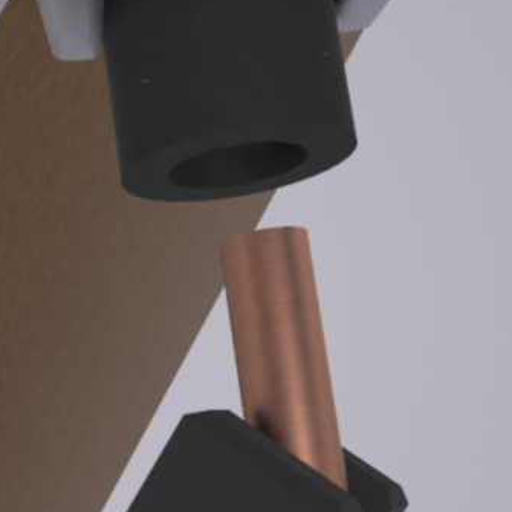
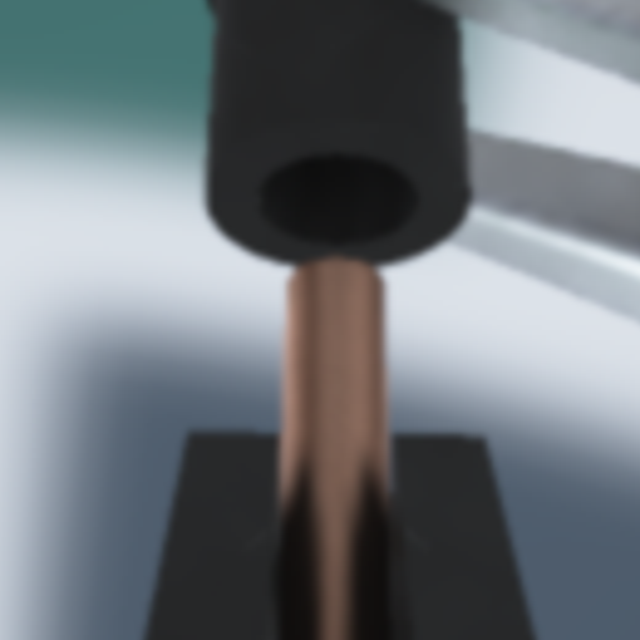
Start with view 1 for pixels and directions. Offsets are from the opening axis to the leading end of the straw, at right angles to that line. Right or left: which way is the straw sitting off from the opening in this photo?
right
